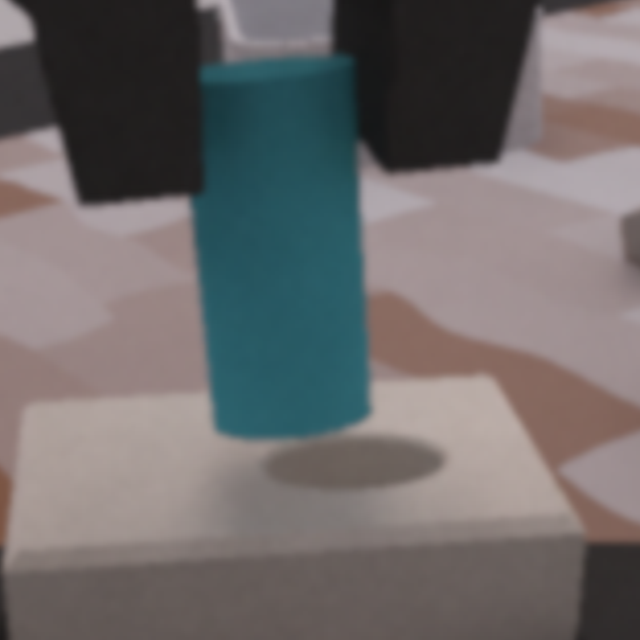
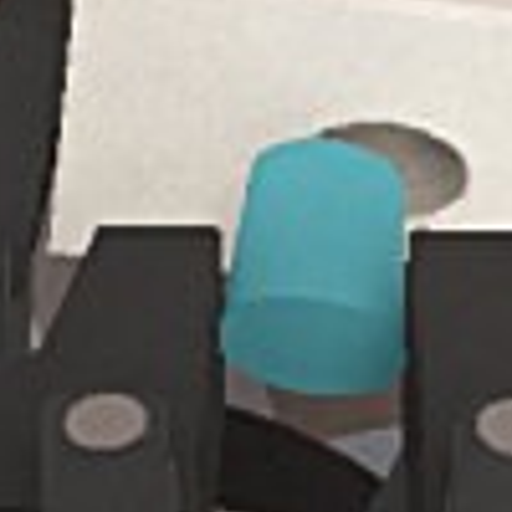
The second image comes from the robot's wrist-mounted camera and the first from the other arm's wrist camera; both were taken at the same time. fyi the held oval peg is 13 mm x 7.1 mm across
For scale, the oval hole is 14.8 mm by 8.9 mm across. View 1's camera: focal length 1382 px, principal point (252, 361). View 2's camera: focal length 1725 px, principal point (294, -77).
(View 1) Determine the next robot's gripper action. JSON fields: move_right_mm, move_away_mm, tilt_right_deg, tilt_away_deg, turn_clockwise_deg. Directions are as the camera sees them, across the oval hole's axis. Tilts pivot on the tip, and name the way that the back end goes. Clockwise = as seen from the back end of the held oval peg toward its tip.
{"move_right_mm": 5.0, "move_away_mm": 0.2, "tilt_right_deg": 4, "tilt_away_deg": 0, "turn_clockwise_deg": -1}

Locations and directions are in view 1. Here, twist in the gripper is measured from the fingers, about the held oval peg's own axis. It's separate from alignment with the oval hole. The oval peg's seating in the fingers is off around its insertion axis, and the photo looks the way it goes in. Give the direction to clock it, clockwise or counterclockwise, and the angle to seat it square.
counterclockwise, 8°
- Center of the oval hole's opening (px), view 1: (354, 459)
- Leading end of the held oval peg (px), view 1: (292, 419)
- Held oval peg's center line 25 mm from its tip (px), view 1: (268, 115)
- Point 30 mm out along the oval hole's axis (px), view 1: (358, 96)
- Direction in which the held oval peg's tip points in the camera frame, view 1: [0.08, 0.91, 0.41]
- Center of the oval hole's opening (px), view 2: (383, 173)
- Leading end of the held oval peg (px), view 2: (327, 179)
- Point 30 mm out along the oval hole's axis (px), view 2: (406, 350)
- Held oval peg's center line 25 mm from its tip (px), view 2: (313, 322)
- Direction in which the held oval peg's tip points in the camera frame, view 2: [0.06, -0.25, 0.97]
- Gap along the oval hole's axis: 3.8 mm
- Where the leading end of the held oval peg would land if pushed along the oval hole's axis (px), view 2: (326, 161)
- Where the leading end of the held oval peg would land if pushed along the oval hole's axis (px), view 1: (293, 460)
